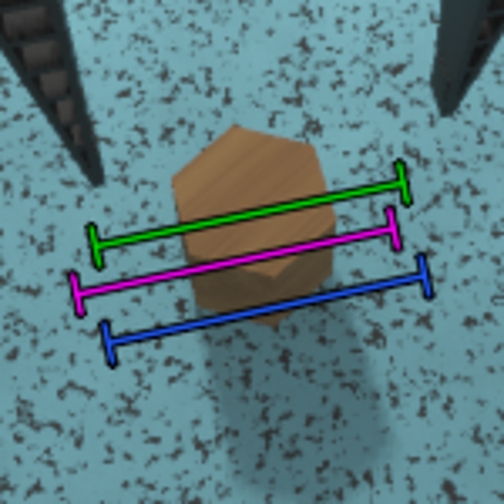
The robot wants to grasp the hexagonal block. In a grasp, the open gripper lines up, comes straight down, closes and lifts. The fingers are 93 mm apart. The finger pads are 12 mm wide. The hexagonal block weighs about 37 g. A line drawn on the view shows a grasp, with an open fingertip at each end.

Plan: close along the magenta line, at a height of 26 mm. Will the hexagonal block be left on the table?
No
